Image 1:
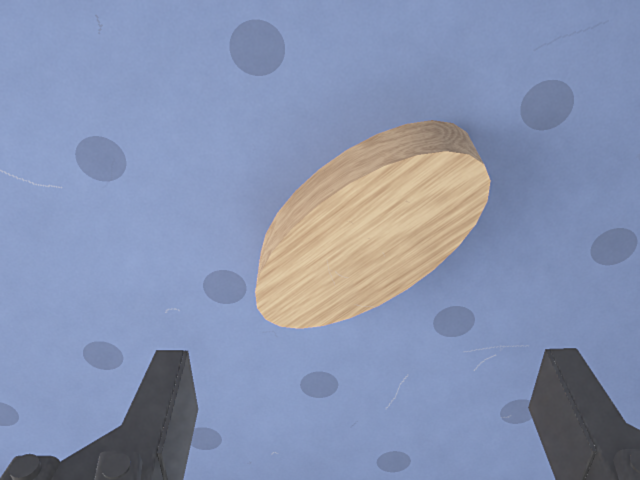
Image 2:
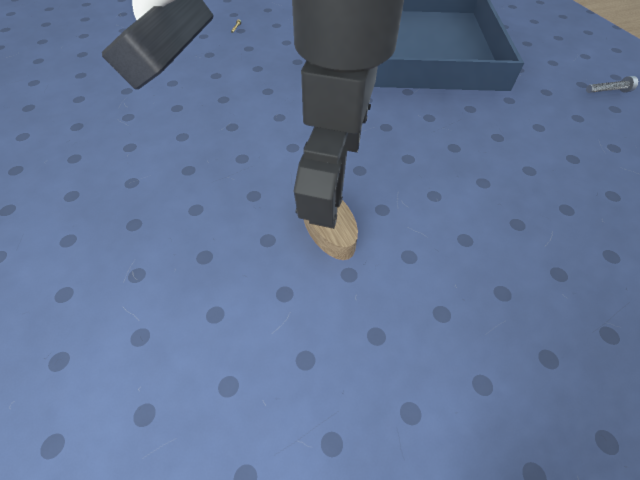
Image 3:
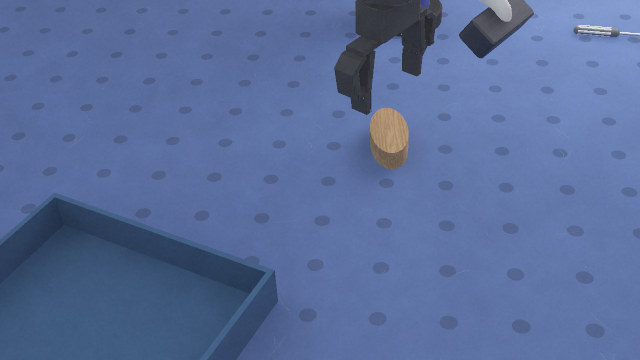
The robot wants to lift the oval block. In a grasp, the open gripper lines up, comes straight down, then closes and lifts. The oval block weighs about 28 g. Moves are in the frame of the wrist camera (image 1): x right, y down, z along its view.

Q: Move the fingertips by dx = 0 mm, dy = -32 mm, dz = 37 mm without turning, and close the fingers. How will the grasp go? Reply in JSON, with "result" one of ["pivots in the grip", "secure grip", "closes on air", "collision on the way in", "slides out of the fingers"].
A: {"result": "secure grip"}

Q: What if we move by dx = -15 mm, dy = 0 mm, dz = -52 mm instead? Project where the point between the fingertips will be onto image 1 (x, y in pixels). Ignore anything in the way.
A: (282, 476)

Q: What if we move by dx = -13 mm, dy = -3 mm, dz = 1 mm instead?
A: (303, 363)

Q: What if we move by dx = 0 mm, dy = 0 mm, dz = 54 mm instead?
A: (351, 338)

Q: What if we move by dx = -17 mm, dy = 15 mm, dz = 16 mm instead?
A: (290, 424)

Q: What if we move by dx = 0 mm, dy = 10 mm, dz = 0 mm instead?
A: (364, 427)

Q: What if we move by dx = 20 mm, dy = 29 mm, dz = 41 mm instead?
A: (421, 444)
